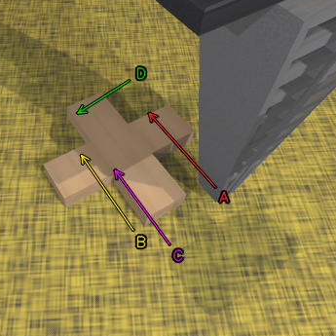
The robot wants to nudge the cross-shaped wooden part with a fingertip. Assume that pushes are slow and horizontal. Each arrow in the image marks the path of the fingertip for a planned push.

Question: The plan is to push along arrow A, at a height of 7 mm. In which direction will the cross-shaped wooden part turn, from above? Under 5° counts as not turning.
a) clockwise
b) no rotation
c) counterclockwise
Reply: c
